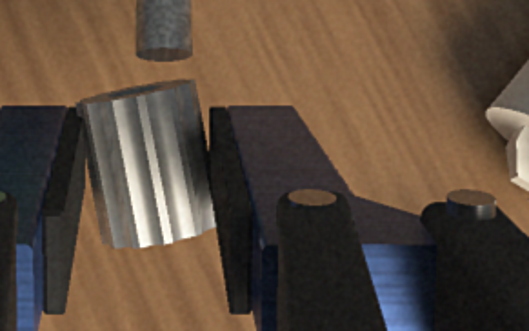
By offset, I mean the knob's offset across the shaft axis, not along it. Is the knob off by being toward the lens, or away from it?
Away from the lens, 2.7 mm.
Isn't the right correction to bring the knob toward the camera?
Yes
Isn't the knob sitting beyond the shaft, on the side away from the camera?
Yes
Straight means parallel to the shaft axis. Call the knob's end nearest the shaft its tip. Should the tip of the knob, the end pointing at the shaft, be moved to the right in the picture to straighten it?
Yes
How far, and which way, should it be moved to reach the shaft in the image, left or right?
3.8 mm right
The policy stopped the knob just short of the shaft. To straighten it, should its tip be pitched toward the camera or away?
Its tip should be pitched away from the camera.
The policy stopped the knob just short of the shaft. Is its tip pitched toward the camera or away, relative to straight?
Its tip is pitched toward the camera.
